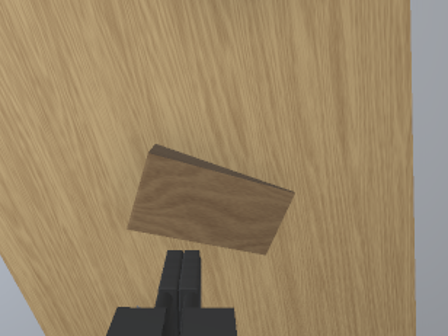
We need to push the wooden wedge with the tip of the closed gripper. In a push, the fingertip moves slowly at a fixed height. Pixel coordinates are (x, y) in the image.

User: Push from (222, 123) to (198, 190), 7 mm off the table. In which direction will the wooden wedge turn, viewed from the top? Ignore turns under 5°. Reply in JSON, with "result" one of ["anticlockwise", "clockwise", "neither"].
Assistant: {"result": "neither"}

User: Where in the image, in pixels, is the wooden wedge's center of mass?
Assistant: (194, 200)

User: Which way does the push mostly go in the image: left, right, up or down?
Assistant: down
